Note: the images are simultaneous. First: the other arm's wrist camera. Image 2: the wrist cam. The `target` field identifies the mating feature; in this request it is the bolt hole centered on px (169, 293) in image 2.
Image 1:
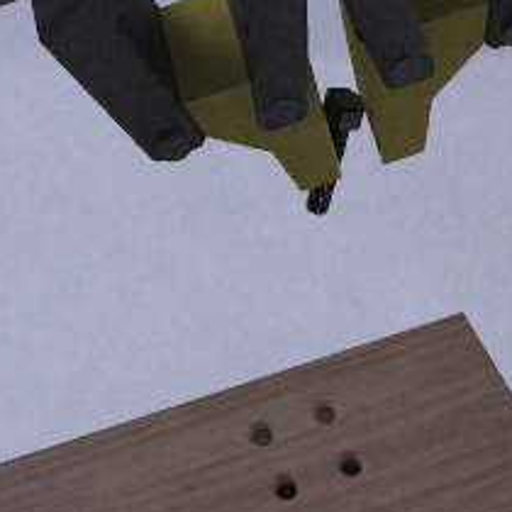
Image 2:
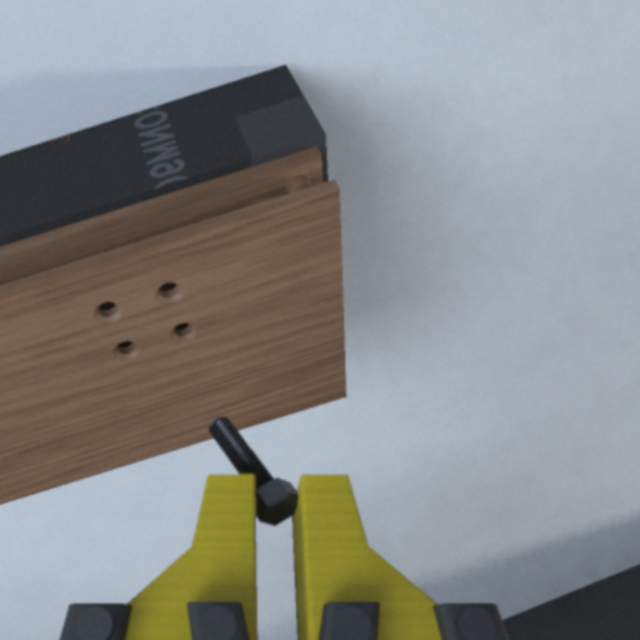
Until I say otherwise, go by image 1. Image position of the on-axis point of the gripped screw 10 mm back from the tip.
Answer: (330, 155)

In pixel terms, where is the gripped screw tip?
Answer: (316, 208)

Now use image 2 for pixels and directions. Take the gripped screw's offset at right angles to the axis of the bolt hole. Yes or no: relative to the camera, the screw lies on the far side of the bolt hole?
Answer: No

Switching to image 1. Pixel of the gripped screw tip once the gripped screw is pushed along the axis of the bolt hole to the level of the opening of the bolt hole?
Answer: (313, 363)

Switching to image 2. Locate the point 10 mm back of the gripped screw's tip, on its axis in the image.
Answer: (249, 466)

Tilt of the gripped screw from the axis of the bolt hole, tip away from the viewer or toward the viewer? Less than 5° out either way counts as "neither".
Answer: Away

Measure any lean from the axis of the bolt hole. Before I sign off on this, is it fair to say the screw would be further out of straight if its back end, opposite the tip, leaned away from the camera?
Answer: No

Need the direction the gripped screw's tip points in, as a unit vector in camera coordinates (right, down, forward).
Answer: [-0.48, -0.65, 0.59]

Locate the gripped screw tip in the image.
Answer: (218, 425)

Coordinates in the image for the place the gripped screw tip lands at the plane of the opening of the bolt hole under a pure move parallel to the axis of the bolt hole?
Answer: (166, 246)

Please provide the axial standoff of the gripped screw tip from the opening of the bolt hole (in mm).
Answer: 44

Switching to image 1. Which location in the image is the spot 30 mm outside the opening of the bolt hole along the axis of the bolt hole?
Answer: (329, 321)

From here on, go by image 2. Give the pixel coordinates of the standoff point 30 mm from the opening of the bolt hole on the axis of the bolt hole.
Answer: (200, 402)

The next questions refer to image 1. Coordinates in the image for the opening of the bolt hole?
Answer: (325, 412)

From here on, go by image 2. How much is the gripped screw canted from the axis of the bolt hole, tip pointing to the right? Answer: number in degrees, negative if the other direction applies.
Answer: -15

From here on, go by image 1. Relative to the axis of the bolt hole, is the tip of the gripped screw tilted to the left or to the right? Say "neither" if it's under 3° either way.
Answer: Left

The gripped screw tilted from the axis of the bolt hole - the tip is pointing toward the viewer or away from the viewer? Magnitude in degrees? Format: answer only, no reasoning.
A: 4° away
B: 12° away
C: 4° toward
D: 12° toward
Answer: D

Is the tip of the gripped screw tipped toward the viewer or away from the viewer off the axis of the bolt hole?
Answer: Toward
